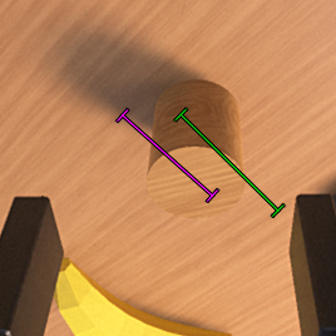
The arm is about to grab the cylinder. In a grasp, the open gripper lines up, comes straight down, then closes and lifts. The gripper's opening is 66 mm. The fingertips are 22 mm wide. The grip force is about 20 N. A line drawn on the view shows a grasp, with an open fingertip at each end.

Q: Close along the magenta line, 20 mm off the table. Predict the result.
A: It's held firmly, and lifts cleanly.
